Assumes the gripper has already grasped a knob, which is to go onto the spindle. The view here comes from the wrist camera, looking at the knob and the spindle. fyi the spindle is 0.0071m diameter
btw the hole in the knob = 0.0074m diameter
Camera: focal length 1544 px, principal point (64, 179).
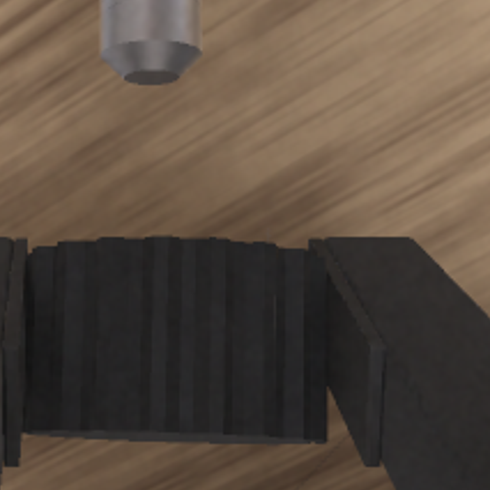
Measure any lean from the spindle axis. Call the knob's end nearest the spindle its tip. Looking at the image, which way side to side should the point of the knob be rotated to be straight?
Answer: Left
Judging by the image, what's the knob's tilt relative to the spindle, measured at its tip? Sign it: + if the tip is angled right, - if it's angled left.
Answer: 2°
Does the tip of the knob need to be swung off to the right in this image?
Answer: No.
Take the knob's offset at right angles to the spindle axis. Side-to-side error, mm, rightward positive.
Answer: 1.7 mm
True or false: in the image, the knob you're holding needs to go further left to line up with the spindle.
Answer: True
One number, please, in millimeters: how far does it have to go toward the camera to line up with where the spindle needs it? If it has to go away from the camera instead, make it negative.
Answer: +33.2 mm
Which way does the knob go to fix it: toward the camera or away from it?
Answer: Toward the camera, 33.2 mm.
